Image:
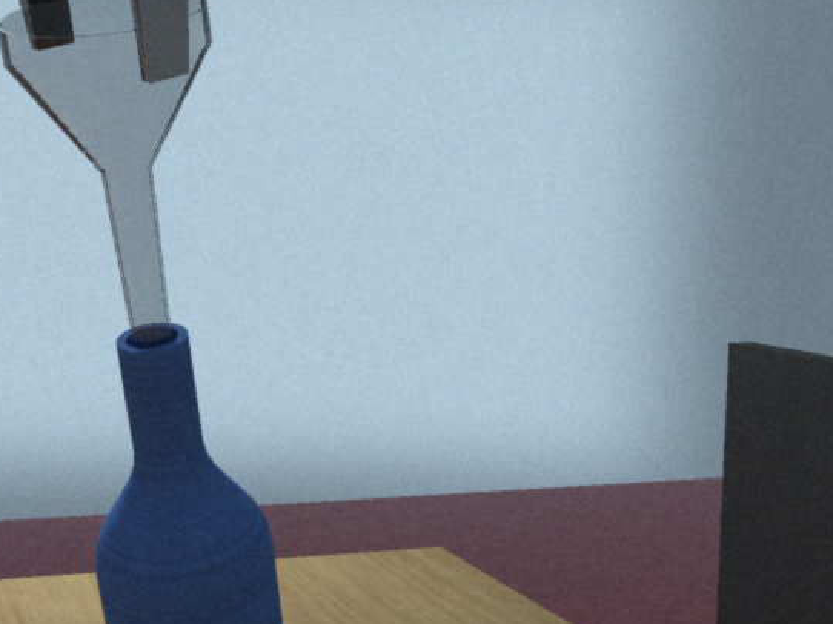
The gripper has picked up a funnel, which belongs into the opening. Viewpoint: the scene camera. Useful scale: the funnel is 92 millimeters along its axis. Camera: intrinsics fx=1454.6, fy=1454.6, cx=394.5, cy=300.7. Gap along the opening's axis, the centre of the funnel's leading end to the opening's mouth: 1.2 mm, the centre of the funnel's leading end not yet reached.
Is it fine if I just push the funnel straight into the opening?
Yes. It's lined up and straight, so guide it straight in.
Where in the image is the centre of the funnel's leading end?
[151, 333]
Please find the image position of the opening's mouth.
[152, 337]
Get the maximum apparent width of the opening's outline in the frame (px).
53
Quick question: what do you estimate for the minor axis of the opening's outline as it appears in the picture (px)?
21
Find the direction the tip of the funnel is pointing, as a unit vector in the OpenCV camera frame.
[0.07, 0.91, 0.40]
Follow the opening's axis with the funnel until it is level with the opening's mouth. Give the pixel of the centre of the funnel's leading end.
[152, 337]
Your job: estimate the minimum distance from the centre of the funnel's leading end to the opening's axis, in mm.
0
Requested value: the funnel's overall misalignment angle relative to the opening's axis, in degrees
0
